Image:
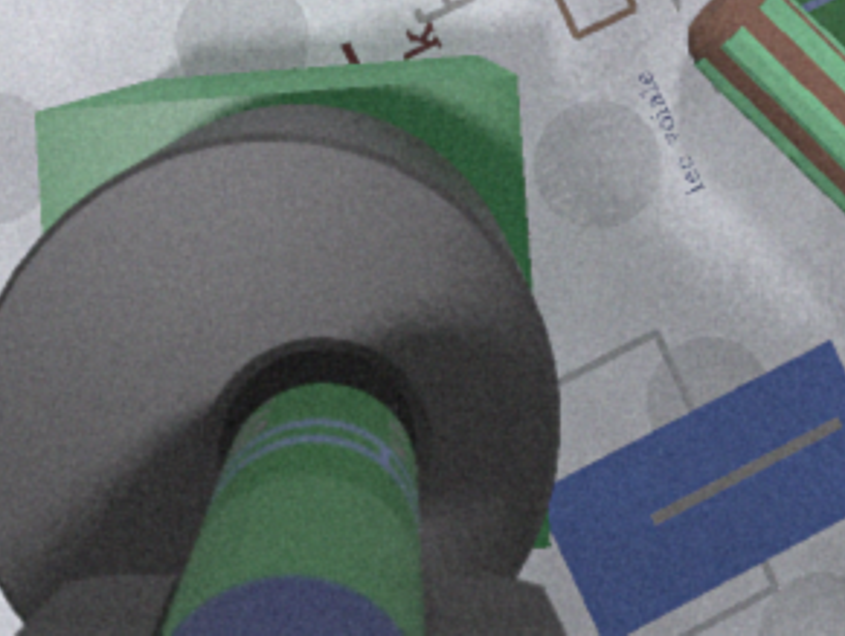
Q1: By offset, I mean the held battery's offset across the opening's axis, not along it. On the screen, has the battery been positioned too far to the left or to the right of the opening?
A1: It has been positioned too far to the right.
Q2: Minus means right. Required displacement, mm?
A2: 0.8 mm
